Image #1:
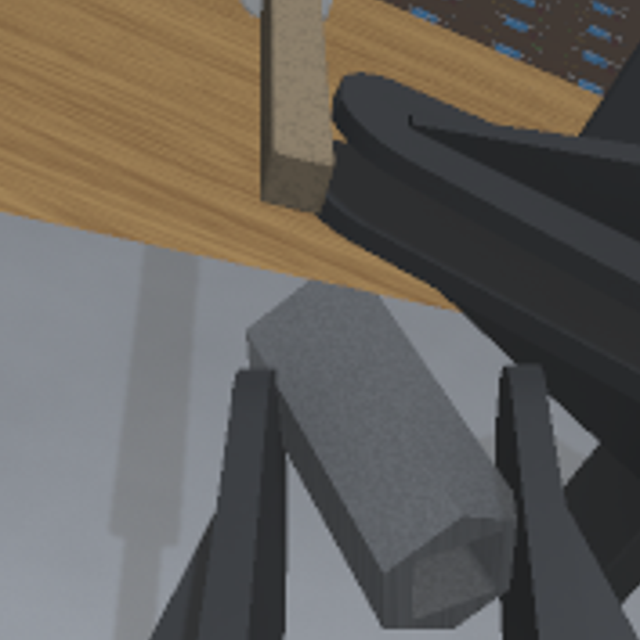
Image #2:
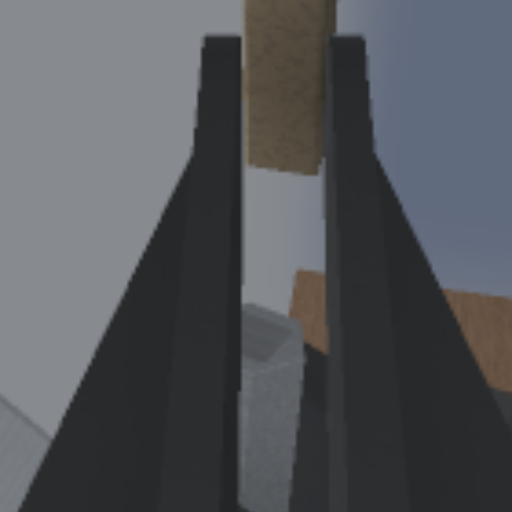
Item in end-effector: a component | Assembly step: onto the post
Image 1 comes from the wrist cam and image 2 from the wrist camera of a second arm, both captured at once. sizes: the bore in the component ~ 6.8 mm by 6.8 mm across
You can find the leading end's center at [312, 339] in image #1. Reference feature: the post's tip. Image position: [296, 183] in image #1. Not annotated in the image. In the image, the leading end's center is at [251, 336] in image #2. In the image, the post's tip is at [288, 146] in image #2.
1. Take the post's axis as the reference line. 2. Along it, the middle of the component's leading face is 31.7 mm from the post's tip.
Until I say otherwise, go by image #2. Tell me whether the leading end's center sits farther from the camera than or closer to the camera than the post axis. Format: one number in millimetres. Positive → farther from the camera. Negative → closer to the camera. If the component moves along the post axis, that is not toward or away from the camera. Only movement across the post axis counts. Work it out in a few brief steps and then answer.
Image #2: leading end at [251, 336], post at [288, 146]
Image #1: leading end at [312, 339], post at [296, 183]
Let g be the gap along the axis, d the offset away from image #2's camera, and s the offset to the right in image #2
s ≈ -3.4 mm
In image #2 it looks 20.0 mm out along the axis: 0.65 g - 0.76 d - 0.02 s = 20.0
In image #1 it looks 0.8 mm across the axis (right is positive): -0.89 d - 0.45 s = 0.8
Solving: g = 31.6 mm, d = 0.8 mm
So: 0.8

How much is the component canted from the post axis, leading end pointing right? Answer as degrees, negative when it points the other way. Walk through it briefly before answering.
Leading end at [251, 336]
10 mm back along its center line: [244, 409]
If it were straight, that would be at [251, 384]
The difference has a component of 6.5 px left
At about 9.07 px/mm, that's 6.5 / 9.07 = 0.7 mm
Its back end leans asin(0.7 / 10) = 4° that way, so its leading end points right
So: 4

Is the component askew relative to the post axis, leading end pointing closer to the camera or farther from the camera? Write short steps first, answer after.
Leading end at [251, 336]
10 mm back along its center line: [244, 409]
If it were straight, that would be at [251, 384]
The difference has a component of 28.5 px closer to the camera
At about 8.03 px/mm, that's 28.5 / 8.03 = 3.5 mm
Its back end leans asin(3.5 / 10) = 20° that way, so its leading end points farther from the camera
So: farther

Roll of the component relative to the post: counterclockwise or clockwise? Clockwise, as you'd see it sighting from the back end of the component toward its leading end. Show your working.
Across its leading end, its midline runs from [202, 317] to [301, 355]
Matched to the post, that would run from [195, 326] to [307, 345]
So it's rolled about 18° counterclockwise
So: counterclockwise

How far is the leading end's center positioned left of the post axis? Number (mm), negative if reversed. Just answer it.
3.4

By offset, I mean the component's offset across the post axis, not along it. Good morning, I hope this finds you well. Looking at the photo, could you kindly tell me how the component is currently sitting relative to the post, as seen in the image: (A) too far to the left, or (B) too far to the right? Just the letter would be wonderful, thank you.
A
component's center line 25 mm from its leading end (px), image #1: [448, 561]
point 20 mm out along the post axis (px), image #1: [300, 294]
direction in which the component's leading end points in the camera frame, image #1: [-0.43, -0.70, 0.57]
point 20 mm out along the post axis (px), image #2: [285, 279]
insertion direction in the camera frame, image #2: [0.03, -0.64, -0.77]
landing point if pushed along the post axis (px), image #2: [248, 139]
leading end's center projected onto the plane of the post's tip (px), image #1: [304, 152]

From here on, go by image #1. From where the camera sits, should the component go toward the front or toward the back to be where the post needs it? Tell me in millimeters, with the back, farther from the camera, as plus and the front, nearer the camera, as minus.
+3.4 mm

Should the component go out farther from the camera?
Yes

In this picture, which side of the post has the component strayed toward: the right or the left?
It has strayed toward the right.

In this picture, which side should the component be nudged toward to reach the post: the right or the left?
It should be nudged toward the left.
